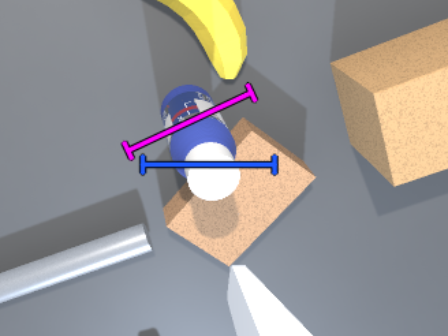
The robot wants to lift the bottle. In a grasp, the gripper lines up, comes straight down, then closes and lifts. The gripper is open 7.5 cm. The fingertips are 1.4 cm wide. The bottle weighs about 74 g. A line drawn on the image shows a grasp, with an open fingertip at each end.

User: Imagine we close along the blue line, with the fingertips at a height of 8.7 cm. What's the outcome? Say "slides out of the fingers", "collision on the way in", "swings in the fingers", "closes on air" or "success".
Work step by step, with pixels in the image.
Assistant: Open fingertips: (142, 164) and (274, 164)
Way in: clear.
The fingers overlap it by 1.7 cm from their tips.
Width at the pads: 2.7 cm
Once gripped, the pads press on it head-on.
Weight: about 74 g
Center of mass: (197, 136), 0.1 cm horizontally from the middle of where it's gripped
The pads can hold that.
Answer: success
